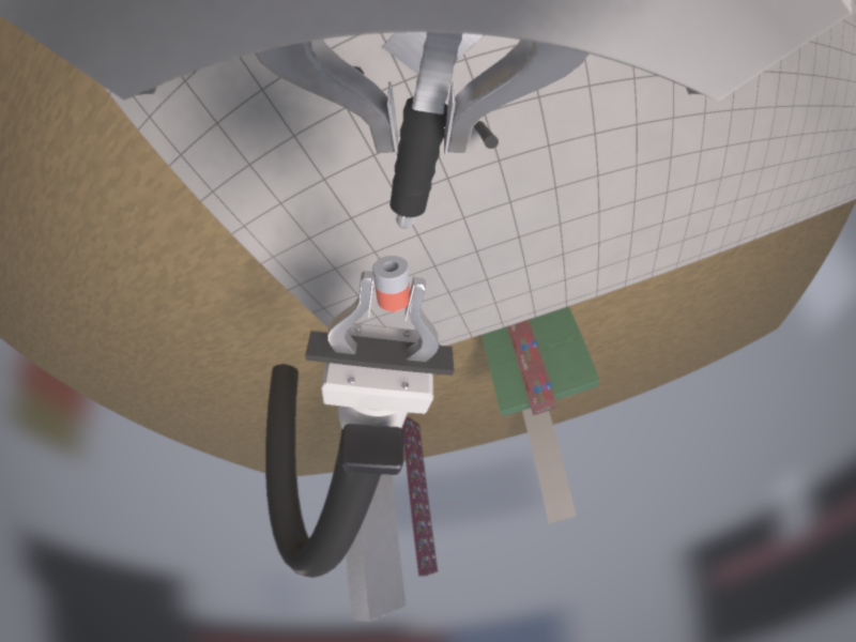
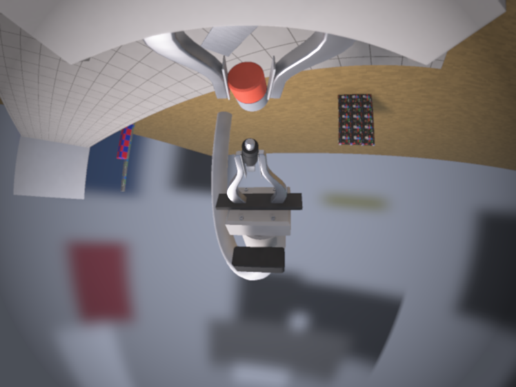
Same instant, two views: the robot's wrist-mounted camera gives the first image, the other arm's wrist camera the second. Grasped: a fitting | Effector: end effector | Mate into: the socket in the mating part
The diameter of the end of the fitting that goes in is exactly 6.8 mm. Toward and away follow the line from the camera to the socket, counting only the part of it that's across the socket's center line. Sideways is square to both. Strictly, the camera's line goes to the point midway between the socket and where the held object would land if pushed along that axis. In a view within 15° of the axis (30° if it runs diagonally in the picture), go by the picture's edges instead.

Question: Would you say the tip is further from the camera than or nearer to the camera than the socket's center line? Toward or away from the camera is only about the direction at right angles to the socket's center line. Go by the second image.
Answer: Nearer

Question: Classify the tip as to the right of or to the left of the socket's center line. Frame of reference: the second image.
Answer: Left

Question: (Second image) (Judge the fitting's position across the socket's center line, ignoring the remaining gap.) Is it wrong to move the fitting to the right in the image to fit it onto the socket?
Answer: No

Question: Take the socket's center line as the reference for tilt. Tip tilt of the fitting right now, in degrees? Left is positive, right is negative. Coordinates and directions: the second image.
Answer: -11°

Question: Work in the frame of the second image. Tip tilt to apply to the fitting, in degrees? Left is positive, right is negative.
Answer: +11°
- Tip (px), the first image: (404, 224)
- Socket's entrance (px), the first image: (390, 266)
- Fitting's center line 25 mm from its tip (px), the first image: (414, 168)
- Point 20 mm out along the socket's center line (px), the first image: (387, 232)
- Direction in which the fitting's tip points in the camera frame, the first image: [-0.18, 0.54, 0.82]
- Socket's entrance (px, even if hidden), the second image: (253, 97)
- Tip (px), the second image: (249, 141)
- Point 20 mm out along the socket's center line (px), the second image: (258, 111)
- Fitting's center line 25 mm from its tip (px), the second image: (250, 152)
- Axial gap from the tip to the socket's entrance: 35.6 mm
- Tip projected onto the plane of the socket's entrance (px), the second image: (237, 126)
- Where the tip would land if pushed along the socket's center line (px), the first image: (407, 291)

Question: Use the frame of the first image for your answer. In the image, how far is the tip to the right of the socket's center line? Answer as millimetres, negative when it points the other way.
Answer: 7.0

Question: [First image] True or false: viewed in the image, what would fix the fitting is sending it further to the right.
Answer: False

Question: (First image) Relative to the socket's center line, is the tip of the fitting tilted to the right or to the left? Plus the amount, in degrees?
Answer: 9° left
